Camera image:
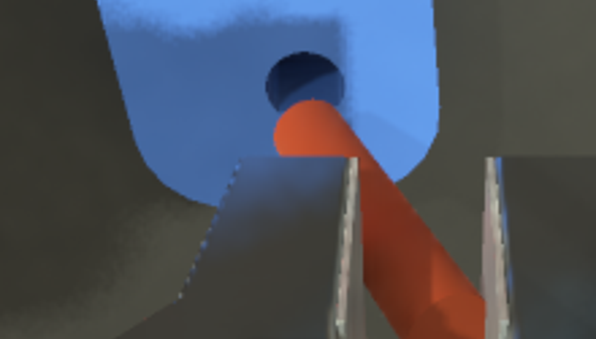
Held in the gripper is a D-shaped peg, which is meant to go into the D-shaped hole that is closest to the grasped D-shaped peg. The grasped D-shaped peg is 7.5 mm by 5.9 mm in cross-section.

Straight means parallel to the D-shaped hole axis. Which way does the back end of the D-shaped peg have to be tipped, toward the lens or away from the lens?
Away from the lens

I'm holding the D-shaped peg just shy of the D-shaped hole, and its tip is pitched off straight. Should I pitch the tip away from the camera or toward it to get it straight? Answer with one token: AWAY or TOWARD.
TOWARD

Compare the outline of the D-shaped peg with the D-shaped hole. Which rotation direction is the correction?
Counterclockwise

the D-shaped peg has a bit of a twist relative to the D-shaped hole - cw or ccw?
cw

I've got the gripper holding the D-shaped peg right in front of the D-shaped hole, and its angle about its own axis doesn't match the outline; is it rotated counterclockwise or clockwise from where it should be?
It's rotated 4° clockwise from where it should be.

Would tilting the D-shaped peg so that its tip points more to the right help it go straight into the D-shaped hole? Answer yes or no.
yes

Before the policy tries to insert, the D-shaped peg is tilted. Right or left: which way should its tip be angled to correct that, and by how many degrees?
Right, 19 degrees

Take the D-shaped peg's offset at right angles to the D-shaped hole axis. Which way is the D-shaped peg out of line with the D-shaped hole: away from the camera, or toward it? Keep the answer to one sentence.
It is out of line away from the camera.

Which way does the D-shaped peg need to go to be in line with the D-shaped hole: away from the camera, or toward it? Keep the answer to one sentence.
It needs to go toward the camera.
